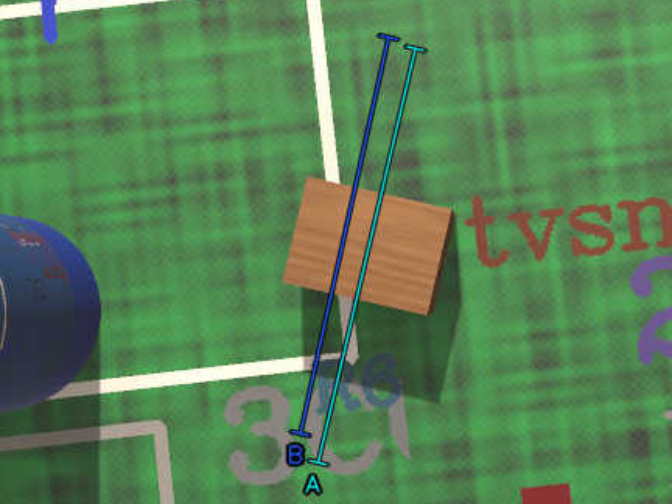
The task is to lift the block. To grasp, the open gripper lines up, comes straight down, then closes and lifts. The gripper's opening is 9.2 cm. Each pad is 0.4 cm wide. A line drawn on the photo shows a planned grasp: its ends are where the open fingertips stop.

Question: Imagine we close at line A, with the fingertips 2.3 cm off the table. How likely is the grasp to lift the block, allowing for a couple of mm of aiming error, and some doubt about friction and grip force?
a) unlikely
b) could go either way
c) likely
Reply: a
